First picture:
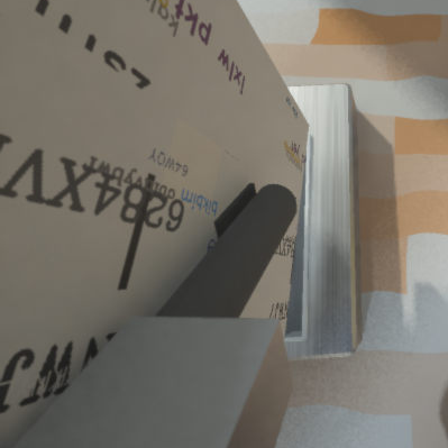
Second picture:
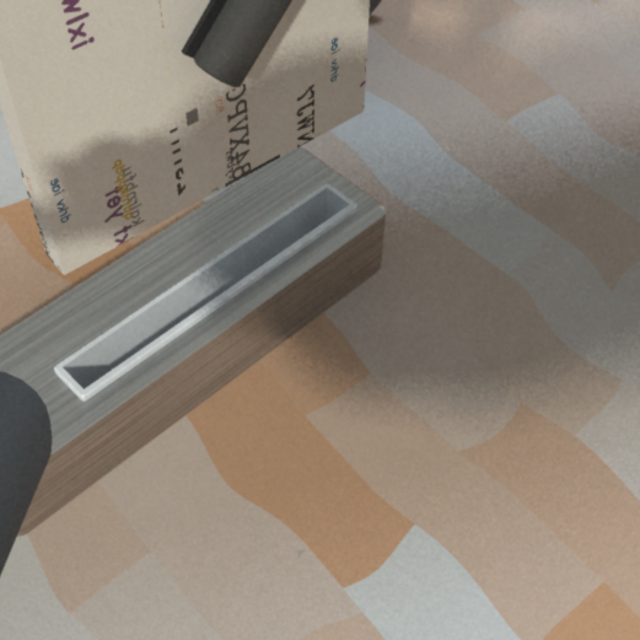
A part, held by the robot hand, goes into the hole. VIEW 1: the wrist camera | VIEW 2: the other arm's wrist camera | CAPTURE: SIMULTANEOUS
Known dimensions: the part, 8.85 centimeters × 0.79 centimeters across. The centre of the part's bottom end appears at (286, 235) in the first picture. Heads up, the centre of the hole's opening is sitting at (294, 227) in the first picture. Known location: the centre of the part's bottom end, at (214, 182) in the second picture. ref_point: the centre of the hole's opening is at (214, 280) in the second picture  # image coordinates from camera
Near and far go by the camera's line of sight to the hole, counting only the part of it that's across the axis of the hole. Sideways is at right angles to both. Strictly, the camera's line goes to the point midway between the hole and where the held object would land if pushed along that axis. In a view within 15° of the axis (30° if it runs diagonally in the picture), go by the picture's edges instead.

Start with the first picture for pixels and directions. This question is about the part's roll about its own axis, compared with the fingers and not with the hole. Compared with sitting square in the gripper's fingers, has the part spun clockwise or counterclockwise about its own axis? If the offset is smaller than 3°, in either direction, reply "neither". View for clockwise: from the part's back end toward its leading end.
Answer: neither
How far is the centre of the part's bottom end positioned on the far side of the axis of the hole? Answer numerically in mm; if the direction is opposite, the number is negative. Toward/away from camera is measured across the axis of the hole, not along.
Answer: -8
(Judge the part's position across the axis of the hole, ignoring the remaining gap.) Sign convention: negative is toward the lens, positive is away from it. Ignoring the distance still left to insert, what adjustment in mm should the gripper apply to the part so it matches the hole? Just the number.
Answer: 8
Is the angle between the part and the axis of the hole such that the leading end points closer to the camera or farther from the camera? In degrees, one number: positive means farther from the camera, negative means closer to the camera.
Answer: 0
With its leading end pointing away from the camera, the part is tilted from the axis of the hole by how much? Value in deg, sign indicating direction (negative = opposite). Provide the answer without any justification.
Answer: 0
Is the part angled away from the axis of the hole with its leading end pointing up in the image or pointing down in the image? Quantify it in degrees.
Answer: 0°
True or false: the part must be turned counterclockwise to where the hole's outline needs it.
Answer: True
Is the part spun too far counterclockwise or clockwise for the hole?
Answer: Clockwise
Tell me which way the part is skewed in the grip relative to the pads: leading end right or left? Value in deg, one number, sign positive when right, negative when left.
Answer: -1
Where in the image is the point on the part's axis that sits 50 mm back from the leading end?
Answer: (215, 206)
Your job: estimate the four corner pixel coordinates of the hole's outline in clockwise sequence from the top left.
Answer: (288, 137), (306, 136), (301, 336), (279, 338)
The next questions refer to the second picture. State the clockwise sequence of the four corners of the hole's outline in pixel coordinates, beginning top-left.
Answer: (62, 367), (326, 187), (349, 204), (83, 389)
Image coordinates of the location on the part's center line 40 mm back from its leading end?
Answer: (200, 44)
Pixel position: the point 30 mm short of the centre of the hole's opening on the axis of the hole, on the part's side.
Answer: (205, 197)
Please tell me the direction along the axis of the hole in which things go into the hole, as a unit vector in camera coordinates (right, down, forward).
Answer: [0.01, 0.61, 0.79]
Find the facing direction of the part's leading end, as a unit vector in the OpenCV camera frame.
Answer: [0.01, 0.61, 0.79]
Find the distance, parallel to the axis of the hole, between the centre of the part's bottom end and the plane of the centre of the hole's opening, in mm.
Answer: 27 mm
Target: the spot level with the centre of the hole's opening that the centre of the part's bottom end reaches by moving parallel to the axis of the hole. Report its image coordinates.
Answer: (222, 255)
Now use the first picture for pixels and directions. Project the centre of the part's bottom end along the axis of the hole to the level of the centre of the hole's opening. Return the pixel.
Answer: (305, 242)
